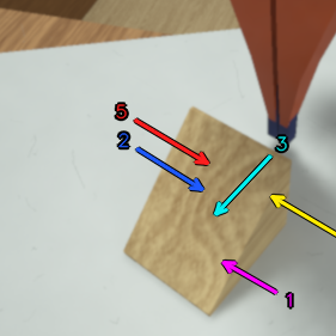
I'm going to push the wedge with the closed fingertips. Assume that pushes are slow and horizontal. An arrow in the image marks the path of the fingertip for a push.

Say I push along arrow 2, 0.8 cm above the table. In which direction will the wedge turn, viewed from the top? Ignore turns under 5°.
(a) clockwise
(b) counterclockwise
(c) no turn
a
